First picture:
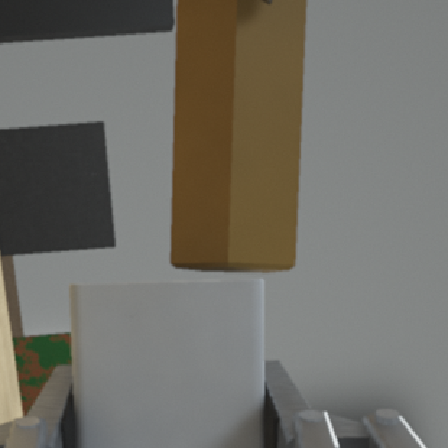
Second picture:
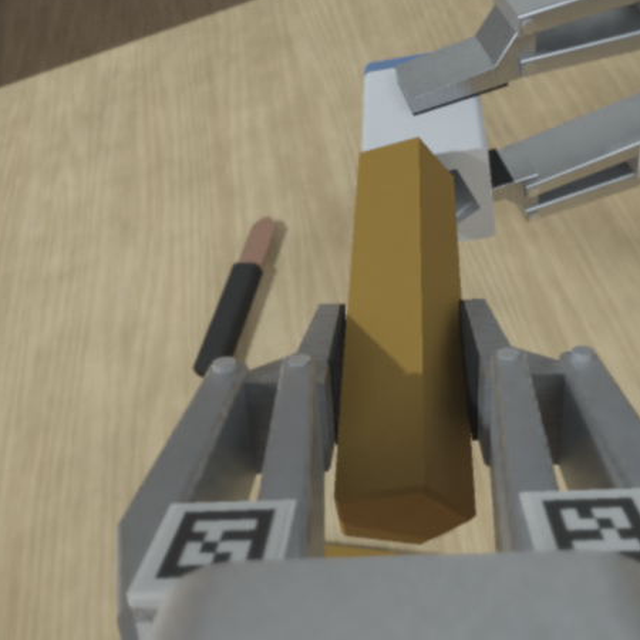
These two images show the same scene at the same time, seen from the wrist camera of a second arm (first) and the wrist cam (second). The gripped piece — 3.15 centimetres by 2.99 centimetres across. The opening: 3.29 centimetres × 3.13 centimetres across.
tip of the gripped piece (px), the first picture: (233, 270)
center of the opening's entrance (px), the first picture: (166, 281)
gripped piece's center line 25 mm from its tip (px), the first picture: (236, 171)
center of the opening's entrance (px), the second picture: (432, 203)
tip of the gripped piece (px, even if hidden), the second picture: (402, 174)
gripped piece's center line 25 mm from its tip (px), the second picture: (401, 228)
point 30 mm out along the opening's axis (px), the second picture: (436, 270)
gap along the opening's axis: 2.7 mm
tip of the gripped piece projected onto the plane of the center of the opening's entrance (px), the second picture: (402, 169)
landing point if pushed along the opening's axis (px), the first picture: (233, 280)
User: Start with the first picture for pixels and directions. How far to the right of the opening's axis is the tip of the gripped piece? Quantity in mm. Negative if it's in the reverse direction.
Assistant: 16.9
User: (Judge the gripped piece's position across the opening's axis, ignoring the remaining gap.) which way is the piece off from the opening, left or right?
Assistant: right
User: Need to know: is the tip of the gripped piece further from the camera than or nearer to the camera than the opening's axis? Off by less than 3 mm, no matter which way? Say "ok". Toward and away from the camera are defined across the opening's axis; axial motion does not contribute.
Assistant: further
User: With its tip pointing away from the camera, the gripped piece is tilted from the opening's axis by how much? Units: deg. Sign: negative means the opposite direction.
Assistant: -1
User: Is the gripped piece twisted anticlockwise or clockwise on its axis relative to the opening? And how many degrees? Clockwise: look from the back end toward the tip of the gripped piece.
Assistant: 8° anticlockwise
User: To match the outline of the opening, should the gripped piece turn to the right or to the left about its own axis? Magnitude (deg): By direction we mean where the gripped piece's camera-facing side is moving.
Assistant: 8° left
